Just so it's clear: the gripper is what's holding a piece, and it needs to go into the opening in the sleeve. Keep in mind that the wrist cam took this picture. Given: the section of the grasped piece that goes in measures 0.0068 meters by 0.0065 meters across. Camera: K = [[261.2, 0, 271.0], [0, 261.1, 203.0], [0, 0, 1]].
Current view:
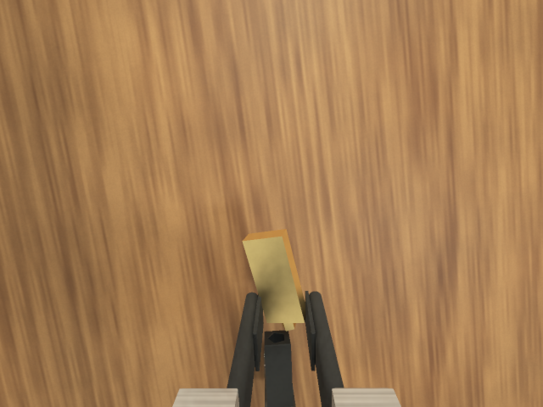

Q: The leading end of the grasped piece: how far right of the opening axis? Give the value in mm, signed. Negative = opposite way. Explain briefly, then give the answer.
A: Tip at (289, 326), opening at (276, 337)
Gap along the axis ≈ 5.2 mm
Pushed straight in, it lands at (290, 336)
Its miss has a component of 13.3 px right
Scale that way ≈ 2.1 px/mm
Offset = 13.3 / 2.1 = 6.3 mm
So: 6.3

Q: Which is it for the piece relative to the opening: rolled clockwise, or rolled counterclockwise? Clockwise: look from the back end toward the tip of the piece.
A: Clockwise

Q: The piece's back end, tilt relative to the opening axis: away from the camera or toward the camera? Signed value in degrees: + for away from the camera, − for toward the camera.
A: -9

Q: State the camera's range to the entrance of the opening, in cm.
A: 13.9 cm
